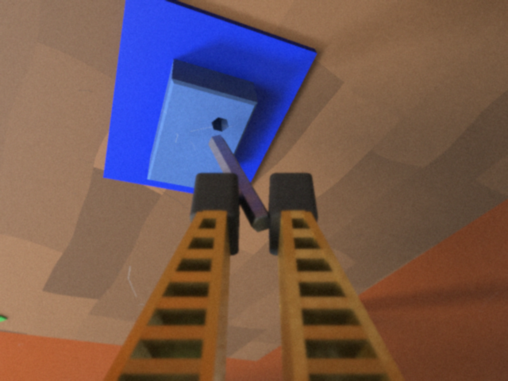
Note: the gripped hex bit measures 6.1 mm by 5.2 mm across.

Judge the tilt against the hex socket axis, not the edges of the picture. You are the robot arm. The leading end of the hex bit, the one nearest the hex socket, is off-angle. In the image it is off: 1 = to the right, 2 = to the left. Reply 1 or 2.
2

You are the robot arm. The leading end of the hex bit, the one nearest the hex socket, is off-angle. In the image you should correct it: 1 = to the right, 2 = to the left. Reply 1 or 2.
1

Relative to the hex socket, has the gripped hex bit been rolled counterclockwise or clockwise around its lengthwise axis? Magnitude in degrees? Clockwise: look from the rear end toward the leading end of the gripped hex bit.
counterclockwise, 22°

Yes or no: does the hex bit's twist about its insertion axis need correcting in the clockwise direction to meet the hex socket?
Yes

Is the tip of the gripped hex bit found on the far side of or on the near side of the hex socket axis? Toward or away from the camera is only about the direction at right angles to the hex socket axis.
near side

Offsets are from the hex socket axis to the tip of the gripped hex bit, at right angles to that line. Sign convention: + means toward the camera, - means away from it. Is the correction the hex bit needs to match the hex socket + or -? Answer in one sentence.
The correction is -.

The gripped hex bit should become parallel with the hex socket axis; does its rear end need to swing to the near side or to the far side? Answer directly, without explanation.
far side

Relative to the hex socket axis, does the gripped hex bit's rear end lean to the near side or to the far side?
near side

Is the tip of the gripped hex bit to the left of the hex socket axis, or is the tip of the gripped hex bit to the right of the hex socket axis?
left

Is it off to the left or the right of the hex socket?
left
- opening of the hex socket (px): (220, 124)
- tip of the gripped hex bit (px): (216, 141)
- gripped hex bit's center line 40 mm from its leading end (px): (256, 213)
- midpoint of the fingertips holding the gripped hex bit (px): (254, 194)
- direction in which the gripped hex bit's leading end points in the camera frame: [-0.34, -0.57, 0.74]
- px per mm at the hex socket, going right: 2.7
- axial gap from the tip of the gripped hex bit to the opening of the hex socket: 13.1 mm
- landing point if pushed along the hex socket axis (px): (215, 119)
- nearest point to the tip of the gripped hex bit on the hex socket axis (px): (221, 146)
